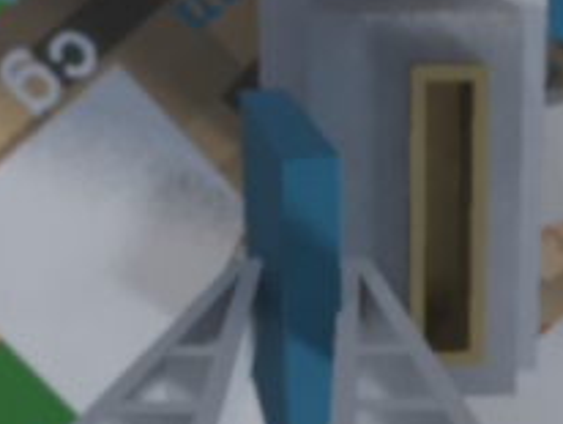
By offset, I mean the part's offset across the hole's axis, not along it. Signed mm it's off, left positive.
27 mm

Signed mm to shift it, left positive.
-27 mm

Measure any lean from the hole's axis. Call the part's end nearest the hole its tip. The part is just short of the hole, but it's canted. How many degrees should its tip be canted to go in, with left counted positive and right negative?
-10°

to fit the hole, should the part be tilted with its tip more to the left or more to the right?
right
